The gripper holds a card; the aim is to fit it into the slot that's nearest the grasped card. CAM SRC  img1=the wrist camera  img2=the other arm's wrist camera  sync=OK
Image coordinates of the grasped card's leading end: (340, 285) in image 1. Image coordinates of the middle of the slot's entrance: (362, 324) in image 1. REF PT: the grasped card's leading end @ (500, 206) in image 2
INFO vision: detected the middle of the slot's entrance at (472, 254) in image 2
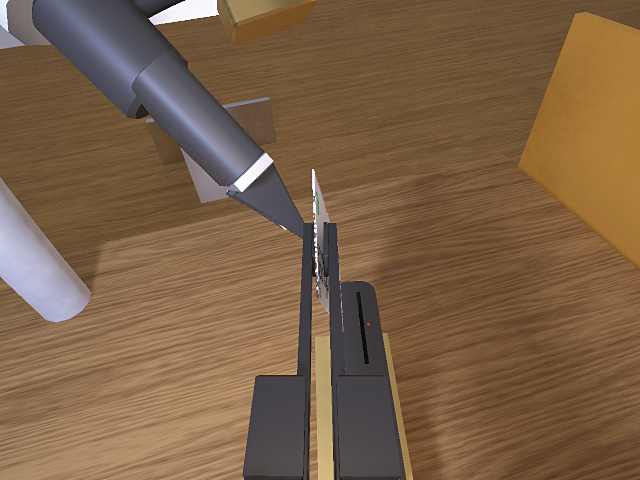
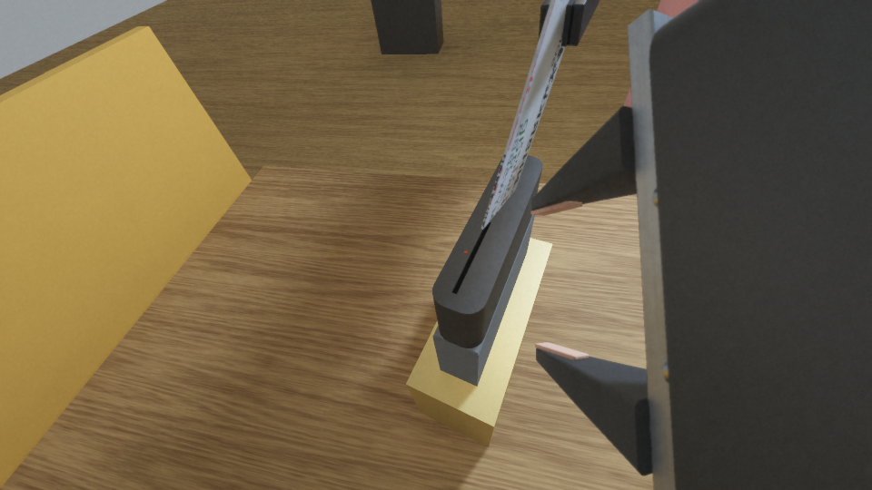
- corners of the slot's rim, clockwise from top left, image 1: (356, 291), (359, 291), (368, 363), (364, 363)
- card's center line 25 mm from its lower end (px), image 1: (334, 273)
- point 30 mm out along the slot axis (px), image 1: (362, 298)
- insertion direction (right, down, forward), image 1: [0.07, 0.70, 0.71]
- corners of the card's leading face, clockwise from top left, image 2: (513, 189), (515, 190), (484, 228), (481, 227)
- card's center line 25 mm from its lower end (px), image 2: (517, 154)
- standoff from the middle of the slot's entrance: 44.4 mm
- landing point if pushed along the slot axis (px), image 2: (495, 262)
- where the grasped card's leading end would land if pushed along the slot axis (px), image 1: (341, 325)
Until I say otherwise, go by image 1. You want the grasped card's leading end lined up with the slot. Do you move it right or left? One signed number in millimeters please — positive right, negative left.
+13.8
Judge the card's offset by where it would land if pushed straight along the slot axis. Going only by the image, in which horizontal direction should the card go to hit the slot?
Rightward
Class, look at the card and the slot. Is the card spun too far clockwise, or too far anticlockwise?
clockwise
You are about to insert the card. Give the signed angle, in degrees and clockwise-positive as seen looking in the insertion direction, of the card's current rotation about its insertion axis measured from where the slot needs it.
+2°
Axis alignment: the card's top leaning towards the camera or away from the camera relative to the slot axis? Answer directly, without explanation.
towards
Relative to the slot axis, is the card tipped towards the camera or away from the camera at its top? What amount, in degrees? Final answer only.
23° towards
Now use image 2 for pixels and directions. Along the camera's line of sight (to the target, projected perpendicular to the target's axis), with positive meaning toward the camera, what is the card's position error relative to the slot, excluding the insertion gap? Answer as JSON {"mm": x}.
{"mm": 4.6}
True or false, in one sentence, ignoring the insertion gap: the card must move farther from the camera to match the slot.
True, it must move farther from the camera.
